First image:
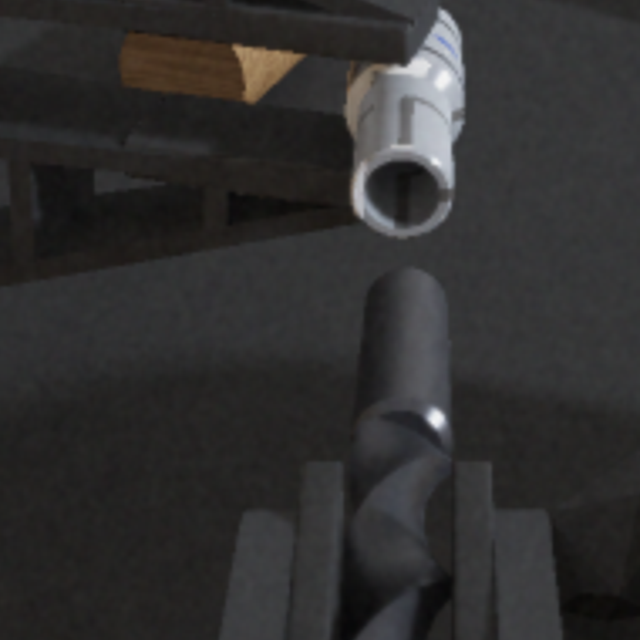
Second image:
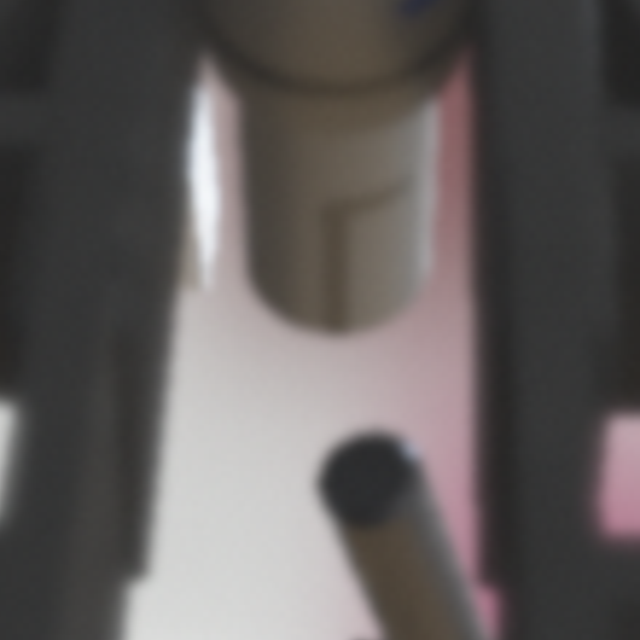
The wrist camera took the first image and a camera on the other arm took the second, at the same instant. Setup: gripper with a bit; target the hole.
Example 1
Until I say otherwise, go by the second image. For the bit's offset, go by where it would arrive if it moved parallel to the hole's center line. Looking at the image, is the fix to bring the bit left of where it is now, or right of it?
The fix is to bring it left.
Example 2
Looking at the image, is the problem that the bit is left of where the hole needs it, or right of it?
It's right of it.
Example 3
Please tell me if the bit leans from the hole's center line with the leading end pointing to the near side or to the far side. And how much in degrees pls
Far side, 1°
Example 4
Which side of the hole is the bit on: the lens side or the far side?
the far side
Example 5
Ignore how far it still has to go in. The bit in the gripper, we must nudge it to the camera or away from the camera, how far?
To the camera, 0.7 mm.
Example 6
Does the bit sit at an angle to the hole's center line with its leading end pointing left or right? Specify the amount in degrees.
Left, 12°
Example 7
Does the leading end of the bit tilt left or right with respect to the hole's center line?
Left
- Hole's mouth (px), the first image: (401,194)
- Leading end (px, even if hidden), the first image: (406,305)
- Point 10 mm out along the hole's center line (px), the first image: (400,238)
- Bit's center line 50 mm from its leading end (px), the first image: (398,536)
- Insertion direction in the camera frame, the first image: [0.00, -0.39, 0.92]
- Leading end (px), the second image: (368,472)
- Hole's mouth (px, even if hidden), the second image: (336,260)
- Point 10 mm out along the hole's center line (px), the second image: (337,348)
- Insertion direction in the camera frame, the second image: [0.01, -0.61, -0.79]
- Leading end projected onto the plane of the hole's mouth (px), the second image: (371,249)
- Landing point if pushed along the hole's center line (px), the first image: (409,177)
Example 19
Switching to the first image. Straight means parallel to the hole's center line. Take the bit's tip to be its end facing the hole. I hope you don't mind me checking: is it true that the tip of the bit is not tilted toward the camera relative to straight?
Yes
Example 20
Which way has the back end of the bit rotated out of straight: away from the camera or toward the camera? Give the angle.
Toward the camera, 12°
